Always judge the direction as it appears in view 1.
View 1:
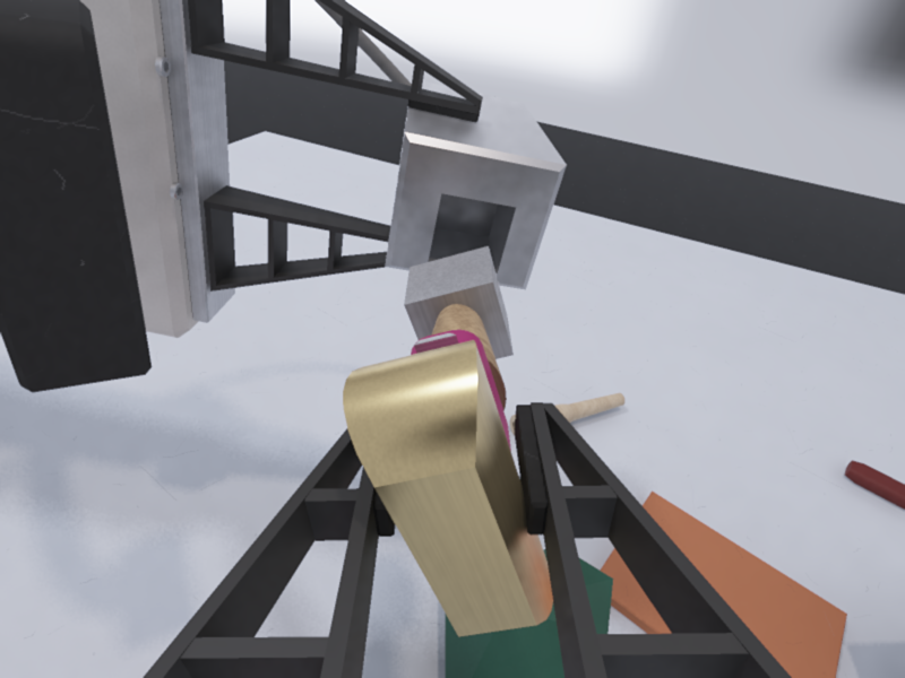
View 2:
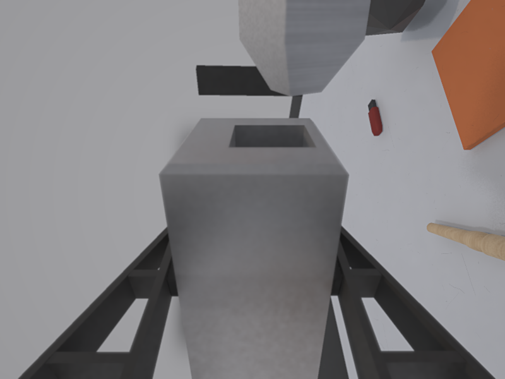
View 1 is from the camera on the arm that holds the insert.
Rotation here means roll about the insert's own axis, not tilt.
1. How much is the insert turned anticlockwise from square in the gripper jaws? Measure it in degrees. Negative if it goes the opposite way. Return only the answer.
+15

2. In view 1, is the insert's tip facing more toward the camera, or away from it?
Away

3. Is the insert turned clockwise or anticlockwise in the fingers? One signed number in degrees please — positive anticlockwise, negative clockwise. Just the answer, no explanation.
+15
